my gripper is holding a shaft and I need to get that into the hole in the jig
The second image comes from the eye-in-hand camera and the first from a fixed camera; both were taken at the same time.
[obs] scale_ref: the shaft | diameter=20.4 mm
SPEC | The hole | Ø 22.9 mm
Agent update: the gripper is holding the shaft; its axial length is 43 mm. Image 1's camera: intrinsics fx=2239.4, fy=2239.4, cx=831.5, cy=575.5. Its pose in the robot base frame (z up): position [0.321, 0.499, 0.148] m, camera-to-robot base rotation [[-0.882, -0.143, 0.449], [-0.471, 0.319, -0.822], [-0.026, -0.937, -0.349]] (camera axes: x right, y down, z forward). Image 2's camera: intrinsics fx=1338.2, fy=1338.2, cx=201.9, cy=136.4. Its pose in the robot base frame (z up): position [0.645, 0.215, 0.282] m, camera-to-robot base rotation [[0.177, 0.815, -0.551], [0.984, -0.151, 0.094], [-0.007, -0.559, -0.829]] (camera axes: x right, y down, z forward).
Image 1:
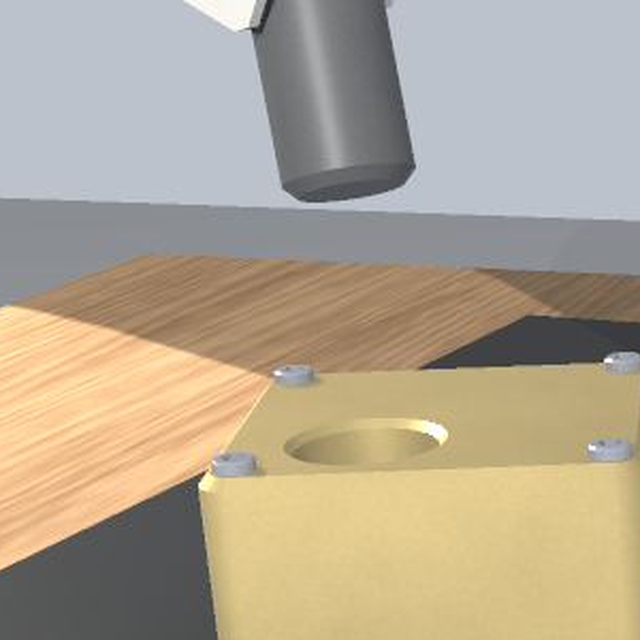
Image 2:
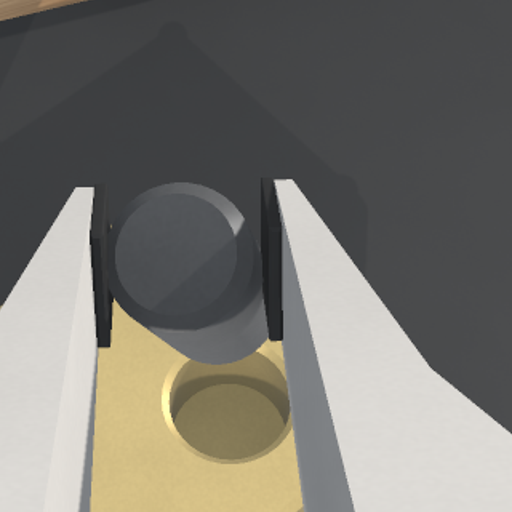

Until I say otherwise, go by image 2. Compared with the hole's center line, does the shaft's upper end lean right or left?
Left
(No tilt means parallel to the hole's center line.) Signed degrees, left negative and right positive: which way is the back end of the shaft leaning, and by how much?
-8°
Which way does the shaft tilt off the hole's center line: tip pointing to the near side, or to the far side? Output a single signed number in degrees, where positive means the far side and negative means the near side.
+18
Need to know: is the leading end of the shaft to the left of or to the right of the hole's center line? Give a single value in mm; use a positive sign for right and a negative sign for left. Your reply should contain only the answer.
-2
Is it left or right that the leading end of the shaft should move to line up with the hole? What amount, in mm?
Right, 2 mm
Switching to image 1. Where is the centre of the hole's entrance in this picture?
(366, 440)
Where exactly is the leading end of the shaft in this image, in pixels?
(351, 190)
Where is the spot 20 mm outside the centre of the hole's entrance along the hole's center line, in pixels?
(353, 317)
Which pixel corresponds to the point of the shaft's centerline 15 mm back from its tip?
(333, 93)
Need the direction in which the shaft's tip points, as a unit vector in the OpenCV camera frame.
[0.18, 0.98, 0.05]
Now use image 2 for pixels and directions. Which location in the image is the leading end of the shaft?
(218, 302)
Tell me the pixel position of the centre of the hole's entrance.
(229, 398)
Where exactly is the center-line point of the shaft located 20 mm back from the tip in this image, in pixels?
(200, 282)
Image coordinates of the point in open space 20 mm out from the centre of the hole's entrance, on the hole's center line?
(231, 352)
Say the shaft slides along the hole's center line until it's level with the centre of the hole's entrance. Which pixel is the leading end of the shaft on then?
(218, 398)
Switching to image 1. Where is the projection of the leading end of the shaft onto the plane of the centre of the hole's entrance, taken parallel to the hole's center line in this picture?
(376, 437)
